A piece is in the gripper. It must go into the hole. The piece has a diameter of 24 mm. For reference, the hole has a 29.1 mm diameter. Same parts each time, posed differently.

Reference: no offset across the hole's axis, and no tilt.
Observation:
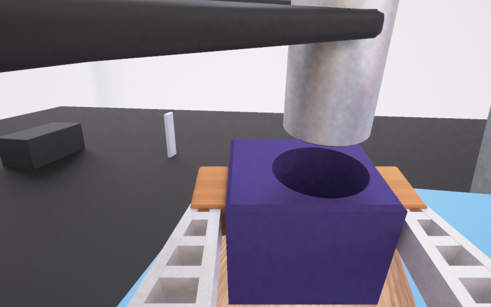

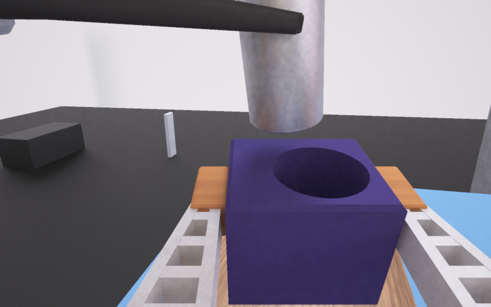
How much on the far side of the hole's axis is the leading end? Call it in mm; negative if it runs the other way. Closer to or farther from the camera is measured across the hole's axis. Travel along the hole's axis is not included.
+12.9
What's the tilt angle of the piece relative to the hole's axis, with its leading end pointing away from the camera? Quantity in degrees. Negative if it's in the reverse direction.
+4
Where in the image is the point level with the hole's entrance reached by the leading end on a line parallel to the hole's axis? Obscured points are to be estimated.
[283, 146]
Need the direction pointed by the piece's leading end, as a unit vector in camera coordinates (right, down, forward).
[0.12, 0.85, 0.52]

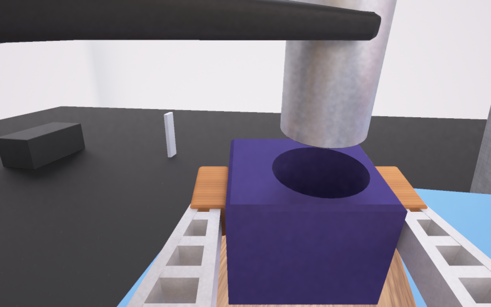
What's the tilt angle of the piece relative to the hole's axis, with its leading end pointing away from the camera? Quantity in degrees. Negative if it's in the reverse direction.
+1
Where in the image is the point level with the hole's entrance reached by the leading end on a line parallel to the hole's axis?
[317, 169]
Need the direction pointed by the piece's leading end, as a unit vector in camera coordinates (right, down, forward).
[0.00, 0.87, 0.49]

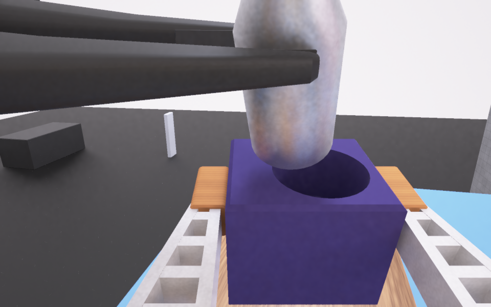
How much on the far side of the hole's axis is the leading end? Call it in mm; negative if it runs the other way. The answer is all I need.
+0.7
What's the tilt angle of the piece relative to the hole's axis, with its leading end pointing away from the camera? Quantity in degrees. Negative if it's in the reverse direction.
+21
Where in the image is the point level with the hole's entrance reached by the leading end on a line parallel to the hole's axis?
[289, 164]
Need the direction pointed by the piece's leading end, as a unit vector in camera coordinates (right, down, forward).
[0.13, 0.66, 0.74]

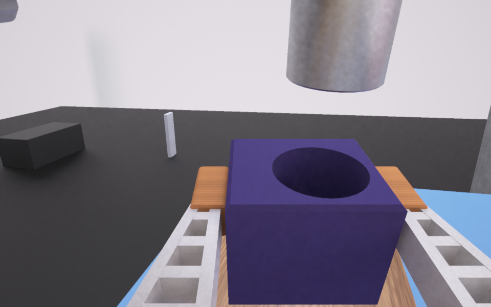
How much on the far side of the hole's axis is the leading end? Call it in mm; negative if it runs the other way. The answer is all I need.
-2.2
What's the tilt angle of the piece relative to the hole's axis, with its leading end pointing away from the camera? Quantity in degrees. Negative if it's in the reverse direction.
0
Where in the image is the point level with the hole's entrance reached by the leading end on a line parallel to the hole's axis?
[320, 173]
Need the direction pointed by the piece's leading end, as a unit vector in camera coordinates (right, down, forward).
[0.00, 0.88, 0.48]
